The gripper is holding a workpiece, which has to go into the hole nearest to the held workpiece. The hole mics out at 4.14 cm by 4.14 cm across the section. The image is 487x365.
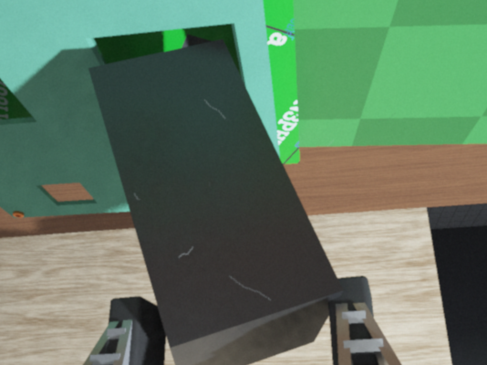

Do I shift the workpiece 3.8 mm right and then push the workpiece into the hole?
No. Swing the workpiece's back end 18° left and 8° away from the camera, pivoting on its tip. Roll it 10° counterclockwise, as seen from its back end. Then make that move, and slide it straight in.

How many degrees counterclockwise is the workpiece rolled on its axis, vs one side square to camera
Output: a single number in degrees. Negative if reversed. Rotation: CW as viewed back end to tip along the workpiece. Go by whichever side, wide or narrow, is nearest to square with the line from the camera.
-9

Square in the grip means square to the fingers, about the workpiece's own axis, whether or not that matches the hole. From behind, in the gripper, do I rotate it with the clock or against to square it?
against

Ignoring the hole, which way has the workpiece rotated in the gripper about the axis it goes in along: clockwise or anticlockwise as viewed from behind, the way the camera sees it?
clockwise
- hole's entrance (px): (177, 81)
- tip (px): (163, 102)
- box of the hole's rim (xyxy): [90, 26, 248, 124]
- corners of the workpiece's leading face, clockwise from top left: (88, 68), (222, 39), (222, 128), (114, 155)
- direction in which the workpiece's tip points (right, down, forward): [-0.33, -0.83, 0.44]
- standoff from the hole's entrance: 8.4 mm
